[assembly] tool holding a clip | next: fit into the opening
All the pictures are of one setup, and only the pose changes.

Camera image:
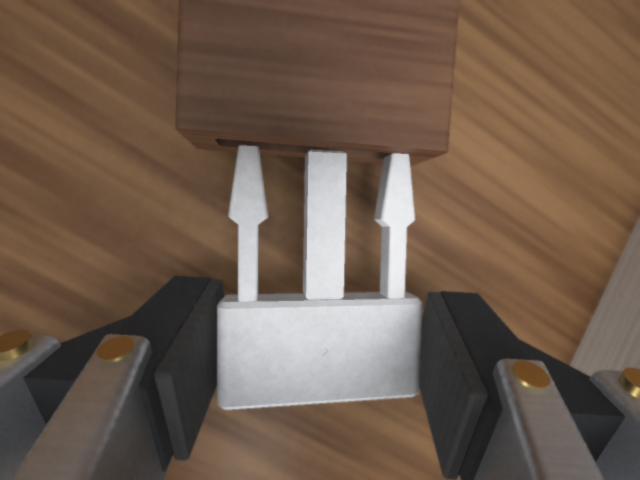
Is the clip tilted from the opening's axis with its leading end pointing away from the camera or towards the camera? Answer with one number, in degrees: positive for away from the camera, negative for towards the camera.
0
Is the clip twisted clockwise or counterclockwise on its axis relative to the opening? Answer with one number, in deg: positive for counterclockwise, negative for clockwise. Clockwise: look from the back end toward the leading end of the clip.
-1
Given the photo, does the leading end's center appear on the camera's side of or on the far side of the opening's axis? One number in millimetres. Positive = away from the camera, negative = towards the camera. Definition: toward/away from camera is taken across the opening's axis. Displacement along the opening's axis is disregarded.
-1.8
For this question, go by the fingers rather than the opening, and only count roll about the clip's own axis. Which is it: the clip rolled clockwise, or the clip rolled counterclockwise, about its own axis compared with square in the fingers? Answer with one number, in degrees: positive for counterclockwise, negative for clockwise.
-11
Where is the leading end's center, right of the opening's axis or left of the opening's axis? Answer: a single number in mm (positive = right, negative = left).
2.3

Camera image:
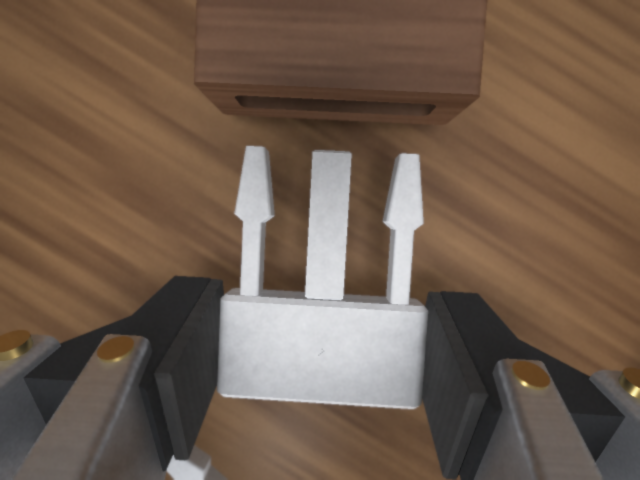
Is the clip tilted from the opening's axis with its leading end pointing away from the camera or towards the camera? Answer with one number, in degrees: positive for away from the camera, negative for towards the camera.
0
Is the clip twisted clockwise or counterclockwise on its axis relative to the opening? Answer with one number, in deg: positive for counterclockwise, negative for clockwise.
0
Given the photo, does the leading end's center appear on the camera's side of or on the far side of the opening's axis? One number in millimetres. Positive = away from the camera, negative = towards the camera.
0.0
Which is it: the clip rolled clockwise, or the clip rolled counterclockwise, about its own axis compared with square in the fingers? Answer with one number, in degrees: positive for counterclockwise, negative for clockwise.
0
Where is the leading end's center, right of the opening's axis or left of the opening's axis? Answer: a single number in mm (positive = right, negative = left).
0.0

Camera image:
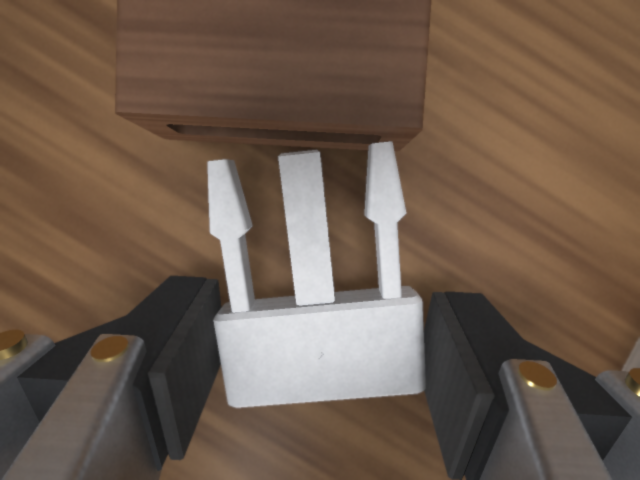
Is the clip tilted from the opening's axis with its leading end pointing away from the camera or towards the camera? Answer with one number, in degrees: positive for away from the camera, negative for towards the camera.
-7
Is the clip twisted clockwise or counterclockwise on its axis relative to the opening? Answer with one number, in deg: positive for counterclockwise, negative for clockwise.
1
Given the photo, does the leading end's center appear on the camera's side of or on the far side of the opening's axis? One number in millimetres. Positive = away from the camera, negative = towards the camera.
-0.6
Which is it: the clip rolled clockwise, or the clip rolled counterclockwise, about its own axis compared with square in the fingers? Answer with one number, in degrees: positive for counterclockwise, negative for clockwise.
-1
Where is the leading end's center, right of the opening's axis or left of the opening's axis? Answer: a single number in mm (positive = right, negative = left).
4.7

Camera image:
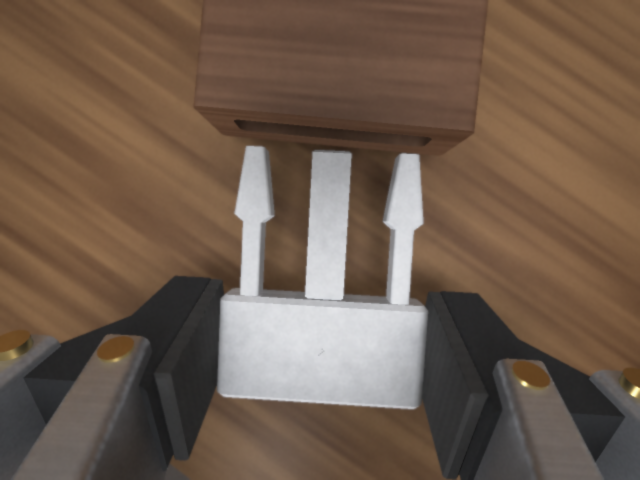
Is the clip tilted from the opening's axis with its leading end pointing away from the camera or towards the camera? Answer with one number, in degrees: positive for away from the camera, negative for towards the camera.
-2
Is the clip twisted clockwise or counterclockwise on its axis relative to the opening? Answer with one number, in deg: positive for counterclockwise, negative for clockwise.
0
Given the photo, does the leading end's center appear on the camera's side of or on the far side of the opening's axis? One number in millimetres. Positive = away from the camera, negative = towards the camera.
-0.4
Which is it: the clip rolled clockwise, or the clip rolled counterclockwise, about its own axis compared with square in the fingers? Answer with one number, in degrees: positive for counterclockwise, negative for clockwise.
0
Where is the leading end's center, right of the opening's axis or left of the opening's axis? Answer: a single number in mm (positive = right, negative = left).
0.4
